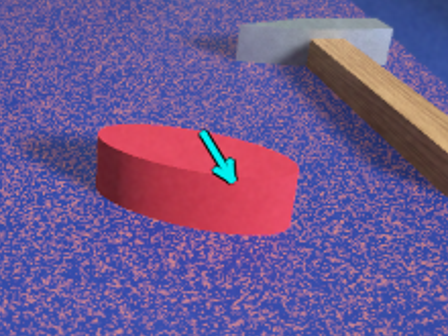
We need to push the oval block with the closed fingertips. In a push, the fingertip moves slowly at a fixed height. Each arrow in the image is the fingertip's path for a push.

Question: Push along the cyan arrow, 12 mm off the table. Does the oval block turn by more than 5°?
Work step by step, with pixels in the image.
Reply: The push goes from (203, 133) to (231, 179).
In the image, it goes mostly down.
The center of mass is at (191, 176).
The push's line passes right of the center of mass.
Pushing down, right of the center of mass, turns it clockwise.
Answer: Yes
